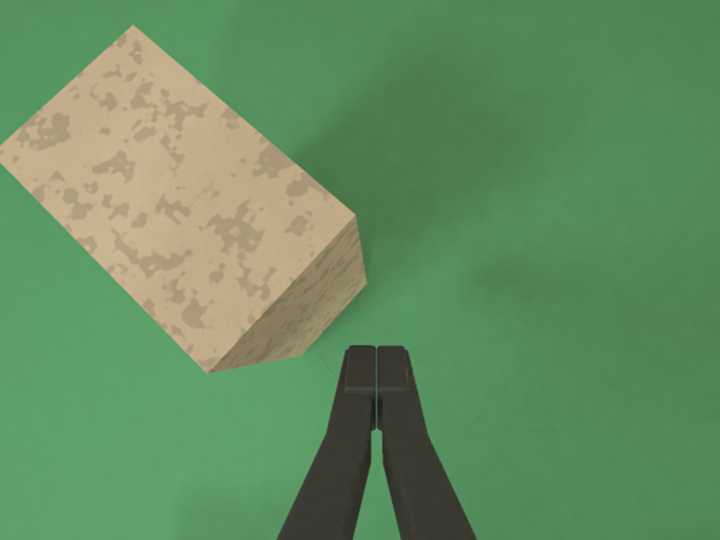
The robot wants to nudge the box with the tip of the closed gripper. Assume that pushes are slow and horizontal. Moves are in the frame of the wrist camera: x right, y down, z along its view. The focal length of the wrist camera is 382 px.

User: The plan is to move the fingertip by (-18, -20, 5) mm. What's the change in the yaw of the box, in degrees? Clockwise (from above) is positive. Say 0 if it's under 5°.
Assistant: 0
